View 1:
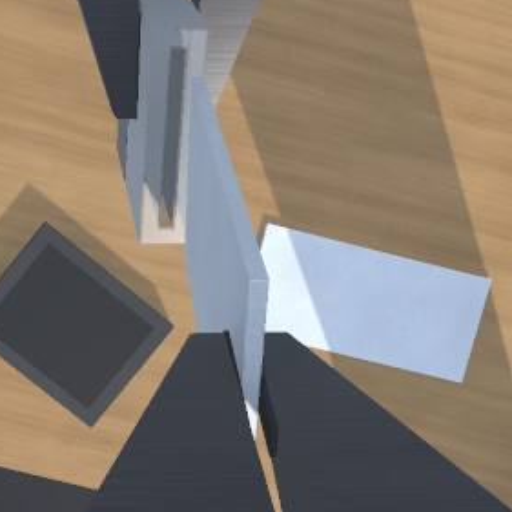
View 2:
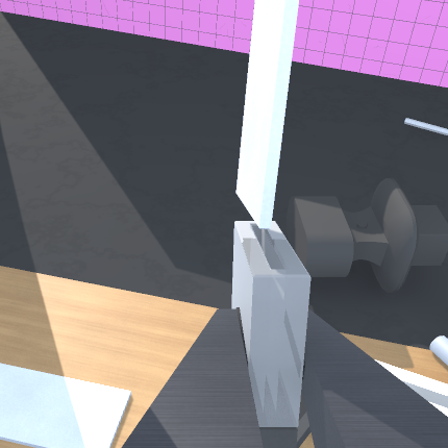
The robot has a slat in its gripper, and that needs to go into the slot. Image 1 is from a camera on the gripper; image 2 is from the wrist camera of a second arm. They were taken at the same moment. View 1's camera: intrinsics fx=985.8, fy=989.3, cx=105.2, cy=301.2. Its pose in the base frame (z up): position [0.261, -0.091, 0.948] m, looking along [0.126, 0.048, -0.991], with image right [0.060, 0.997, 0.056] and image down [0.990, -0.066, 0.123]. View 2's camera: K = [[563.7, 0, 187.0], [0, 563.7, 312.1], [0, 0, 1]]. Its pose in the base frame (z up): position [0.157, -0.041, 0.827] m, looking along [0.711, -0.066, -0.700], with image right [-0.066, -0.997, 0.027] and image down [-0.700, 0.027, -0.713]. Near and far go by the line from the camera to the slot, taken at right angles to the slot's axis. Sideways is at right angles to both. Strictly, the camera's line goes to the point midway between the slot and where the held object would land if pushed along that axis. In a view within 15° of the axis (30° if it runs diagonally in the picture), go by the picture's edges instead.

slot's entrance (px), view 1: [172, 142]
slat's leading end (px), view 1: [193, 169]
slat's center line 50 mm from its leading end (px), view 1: [222, 295]
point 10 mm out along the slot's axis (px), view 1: [179, 161]
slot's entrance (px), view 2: [266, 243]
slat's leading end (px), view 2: [250, 209]
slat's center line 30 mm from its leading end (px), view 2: [267, 60]
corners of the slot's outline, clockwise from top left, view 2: [251, 223], [262, 223], [285, 268], [272, 268]
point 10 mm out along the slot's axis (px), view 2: [268, 197]
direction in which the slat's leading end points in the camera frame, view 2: [-0.07, 0.92, 0.38]
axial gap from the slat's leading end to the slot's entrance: 7.0 mm
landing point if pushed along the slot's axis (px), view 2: [249, 239]
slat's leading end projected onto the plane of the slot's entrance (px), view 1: [188, 156]
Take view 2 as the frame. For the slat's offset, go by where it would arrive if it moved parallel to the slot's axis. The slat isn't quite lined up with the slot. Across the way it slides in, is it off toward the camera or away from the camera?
away
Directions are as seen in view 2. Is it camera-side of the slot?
No.
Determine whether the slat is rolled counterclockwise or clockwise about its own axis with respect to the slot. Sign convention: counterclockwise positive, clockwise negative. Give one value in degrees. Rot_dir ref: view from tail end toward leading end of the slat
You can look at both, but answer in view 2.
2
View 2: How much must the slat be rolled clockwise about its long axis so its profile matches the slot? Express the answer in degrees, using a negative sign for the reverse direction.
2
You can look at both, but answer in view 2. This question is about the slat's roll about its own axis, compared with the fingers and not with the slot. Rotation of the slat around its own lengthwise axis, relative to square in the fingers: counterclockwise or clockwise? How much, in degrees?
clockwise, 1°
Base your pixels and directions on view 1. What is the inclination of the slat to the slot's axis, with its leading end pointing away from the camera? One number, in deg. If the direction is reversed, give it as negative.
2
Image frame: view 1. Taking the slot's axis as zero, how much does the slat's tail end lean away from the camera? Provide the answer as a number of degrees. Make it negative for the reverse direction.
-2
